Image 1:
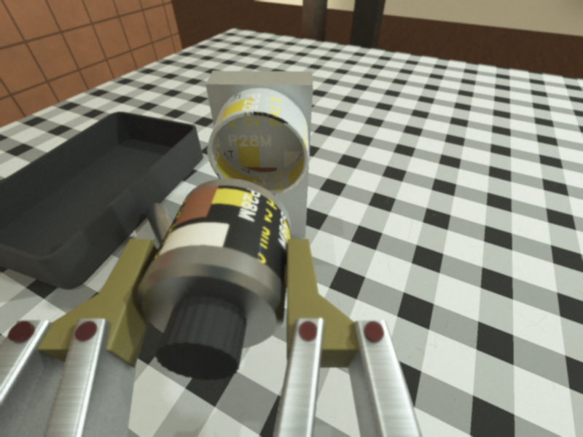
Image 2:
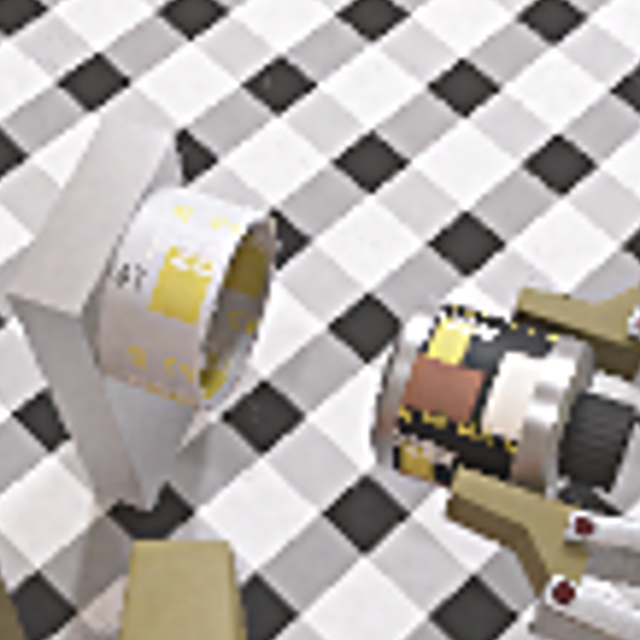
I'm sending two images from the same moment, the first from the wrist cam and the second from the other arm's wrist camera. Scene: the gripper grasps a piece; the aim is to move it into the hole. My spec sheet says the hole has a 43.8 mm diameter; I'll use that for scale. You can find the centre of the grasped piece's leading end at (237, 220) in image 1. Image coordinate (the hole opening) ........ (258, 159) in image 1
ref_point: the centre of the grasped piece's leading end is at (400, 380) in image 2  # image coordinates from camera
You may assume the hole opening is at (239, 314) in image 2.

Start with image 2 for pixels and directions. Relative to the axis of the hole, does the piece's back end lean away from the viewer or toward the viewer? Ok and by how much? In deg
5° toward

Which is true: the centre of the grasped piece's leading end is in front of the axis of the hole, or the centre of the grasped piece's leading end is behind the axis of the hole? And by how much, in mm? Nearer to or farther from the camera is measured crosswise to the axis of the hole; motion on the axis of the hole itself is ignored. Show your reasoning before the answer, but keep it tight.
Image 2: leading end at (400, 380), hole at (239, 314)
Image 1: leading end at (237, 220), hole at (258, 159)
Let g be the gap along the axis, d the offset away from image 2's camera, and s the offset downward in image 2
s ≈ 3.0 mm
In image 2 it looks 38.8 mm out along the axis: 0.97 g + 0.26 d = 38.8
In image 1 it looks -3.8 mm across the axis (right is positive): 0.63 d - 0.78 s = -3.8
Solving: g = 40.6 mm, d = -2.3 mm
So: 2.3 mm in front

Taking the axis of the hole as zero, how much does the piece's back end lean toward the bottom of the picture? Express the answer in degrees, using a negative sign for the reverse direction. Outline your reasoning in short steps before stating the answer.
Leading end at (400, 380)
50 mm back along its center line: (614, 446)
If it were straight, that would be at (613, 450)
The difference has a component of 3.8 px toward the top of the picture
At about 4.56 px/mm, that's 3.8 / 4.56 = 0.8 mm
Its back end leans asin(0.8 / 50) = 1° that way, so its leading end points toward the bottom of the picture
So: -1

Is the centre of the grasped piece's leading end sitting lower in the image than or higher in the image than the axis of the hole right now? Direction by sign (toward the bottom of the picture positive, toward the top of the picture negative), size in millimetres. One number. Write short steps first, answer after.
Leading end at (400, 380), hole at (239, 314)
Gap along the axis ≈ 40.8 mm
Pushed straight in, it lands at (233, 325)
Its miss has a component of 12.9 px toward the bottom of the picture
Scale that way ≈ 4.36 px/mm
Offset = 12.9 / 4.36 = 3.0 mm
So: +3.0
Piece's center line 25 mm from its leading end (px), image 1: (222, 273)
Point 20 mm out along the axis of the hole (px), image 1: (253, 186)
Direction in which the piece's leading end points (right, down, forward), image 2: [-0.93, -0.30, 0.21]
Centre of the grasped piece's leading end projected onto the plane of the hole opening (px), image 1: (250, 158)
